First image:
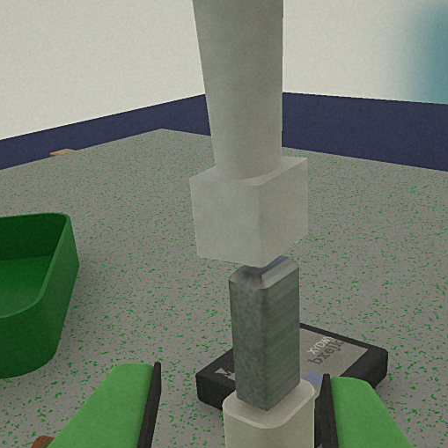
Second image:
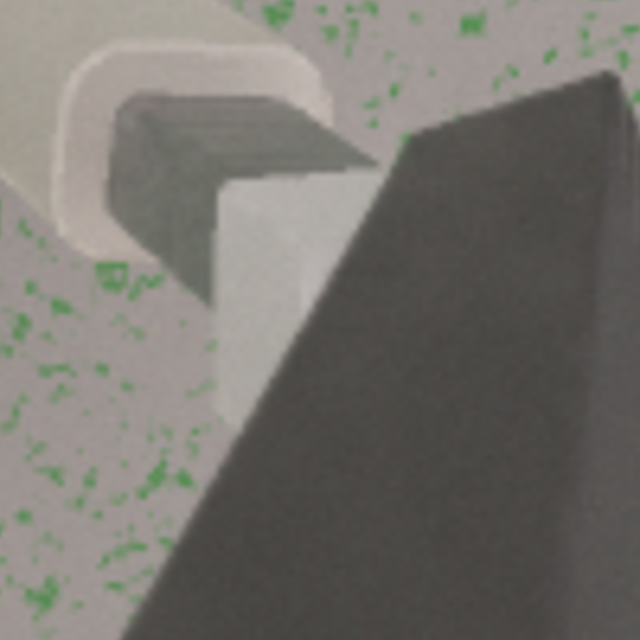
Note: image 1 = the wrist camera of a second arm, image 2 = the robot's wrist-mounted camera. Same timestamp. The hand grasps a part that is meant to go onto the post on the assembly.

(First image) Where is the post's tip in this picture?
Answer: (263, 263)
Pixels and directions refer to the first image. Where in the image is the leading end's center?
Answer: (254, 245)
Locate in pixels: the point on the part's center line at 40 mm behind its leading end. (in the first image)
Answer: (240, 28)
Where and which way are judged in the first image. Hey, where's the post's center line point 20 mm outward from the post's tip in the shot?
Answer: (260, 167)
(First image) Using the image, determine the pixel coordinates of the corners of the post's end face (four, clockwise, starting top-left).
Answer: (237, 269), (265, 251), (289, 257), (261, 275)
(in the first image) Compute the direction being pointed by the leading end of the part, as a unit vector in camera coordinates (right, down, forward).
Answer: [0.09, 0.88, 0.47]
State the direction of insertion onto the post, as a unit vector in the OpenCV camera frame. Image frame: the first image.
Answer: [0.07, 0.87, 0.48]
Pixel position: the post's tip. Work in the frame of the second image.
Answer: (358, 284)
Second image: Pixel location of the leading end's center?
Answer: (363, 286)
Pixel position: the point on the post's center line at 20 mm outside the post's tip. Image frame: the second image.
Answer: (478, 381)
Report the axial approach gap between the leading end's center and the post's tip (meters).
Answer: 0.0043 m
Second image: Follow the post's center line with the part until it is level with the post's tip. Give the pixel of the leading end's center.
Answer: (339, 267)
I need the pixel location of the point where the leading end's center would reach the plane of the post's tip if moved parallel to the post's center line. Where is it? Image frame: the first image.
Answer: (255, 264)
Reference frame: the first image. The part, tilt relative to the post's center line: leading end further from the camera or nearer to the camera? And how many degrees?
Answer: Nearer, 1°
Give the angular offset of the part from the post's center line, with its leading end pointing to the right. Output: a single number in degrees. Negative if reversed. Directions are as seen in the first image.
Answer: 1
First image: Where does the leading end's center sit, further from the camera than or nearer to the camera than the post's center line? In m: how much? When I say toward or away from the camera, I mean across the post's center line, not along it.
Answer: Nearer, 0.0005 m
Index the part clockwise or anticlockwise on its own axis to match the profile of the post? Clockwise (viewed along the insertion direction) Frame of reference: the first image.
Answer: Clockwise
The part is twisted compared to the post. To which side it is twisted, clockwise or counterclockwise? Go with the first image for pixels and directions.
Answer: Counterclockwise
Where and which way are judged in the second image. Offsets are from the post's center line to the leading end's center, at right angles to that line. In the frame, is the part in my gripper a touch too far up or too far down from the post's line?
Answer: up
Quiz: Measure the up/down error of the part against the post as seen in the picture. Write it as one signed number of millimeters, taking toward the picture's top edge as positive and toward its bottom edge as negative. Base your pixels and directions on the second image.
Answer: +1.4 mm
